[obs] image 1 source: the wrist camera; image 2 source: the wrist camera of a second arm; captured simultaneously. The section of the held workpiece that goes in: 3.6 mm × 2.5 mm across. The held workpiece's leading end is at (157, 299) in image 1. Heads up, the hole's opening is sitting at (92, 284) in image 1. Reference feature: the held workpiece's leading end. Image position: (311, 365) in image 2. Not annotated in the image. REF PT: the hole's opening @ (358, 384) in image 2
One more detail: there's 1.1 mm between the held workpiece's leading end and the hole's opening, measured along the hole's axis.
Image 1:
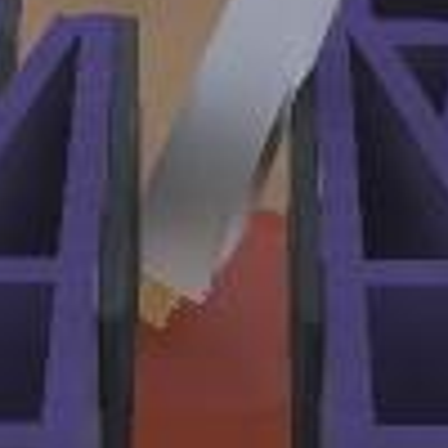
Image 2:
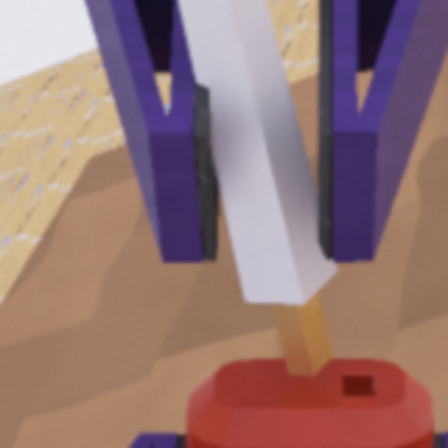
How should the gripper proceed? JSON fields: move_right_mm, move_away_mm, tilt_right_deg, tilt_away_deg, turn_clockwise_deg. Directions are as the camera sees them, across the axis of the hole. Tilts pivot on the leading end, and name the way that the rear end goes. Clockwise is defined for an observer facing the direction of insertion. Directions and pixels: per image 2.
{"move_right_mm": 4.1, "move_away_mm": -1.5, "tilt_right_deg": 12, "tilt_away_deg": 0, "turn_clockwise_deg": -28}

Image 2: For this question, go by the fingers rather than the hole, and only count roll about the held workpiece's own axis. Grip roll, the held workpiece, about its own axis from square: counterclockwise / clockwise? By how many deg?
28 deg clockwise

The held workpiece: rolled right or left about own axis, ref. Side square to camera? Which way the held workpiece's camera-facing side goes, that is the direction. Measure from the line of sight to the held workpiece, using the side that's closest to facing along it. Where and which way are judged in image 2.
left

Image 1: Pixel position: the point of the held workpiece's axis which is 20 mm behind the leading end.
(222, 144)

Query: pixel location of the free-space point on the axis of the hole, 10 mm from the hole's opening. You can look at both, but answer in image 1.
(86, 209)

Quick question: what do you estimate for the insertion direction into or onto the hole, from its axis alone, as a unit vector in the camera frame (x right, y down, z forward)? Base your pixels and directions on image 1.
[0.02, 0.53, 0.85]

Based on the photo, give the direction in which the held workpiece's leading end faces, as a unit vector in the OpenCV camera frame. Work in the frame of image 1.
[-0.19, 0.52, 0.83]

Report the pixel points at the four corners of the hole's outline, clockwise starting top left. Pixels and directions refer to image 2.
(342, 374), (373, 374), (374, 395), (342, 395)

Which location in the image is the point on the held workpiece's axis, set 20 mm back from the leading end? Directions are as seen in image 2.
(259, 154)

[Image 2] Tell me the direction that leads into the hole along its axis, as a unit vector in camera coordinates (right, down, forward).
[0.01, 0.86, 0.50]

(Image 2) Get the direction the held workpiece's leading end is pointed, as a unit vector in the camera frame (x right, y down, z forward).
[0.22, 0.84, 0.49]

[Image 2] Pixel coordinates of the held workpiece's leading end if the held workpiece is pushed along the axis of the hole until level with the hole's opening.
(311, 376)

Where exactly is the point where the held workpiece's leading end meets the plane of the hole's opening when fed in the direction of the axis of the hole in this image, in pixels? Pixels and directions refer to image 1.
(157, 306)
